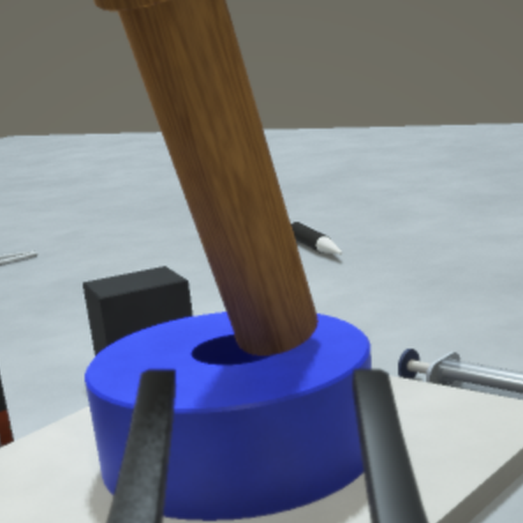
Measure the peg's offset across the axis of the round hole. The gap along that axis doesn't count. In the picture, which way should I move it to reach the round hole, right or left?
left

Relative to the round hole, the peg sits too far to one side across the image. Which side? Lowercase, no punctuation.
right

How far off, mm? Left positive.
-12 mm

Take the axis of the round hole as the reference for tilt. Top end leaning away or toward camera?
toward

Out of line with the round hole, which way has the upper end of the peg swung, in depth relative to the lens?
Toward the lens

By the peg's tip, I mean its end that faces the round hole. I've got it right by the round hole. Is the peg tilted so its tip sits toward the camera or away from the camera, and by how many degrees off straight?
Tip away from the camera, 16°

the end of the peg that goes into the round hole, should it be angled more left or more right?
left

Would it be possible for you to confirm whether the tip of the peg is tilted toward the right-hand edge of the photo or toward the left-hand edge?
It is tilted toward the right-hand edge.
